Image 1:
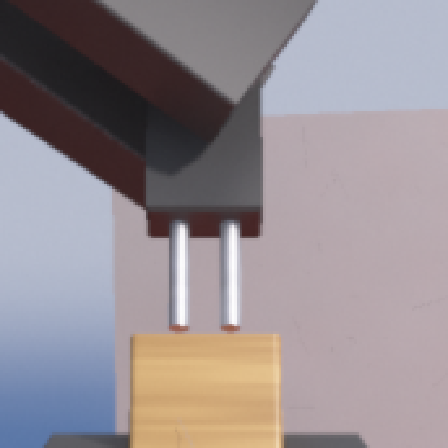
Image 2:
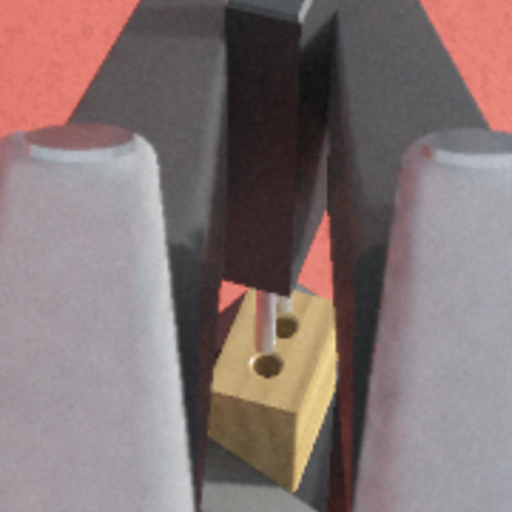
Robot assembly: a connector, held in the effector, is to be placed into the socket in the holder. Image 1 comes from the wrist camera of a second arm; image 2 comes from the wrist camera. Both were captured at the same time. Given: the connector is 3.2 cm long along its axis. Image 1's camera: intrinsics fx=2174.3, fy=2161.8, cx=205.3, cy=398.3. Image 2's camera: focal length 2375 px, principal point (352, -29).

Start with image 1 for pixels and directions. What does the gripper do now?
It's lined up and straight, so slide it straight in.
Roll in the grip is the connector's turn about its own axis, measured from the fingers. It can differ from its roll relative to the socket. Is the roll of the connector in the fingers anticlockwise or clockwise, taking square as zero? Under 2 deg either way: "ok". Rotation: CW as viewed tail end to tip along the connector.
Clockwise
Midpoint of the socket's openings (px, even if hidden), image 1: (205, 353)
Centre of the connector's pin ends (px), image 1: (204, 328)
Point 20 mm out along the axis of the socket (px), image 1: (205, 96)
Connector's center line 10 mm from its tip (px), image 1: (204, 197)
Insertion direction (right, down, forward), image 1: [0.00, 0.92, -0.38]
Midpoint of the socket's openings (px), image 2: (274, 344)
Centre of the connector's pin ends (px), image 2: (272, 326)
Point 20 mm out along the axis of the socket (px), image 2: (282, 136)
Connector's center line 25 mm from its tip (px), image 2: (281, 55)
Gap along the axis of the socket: 2.0 mm
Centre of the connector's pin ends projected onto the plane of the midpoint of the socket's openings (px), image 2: (272, 345)
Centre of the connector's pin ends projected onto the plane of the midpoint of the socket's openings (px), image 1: (204, 354)
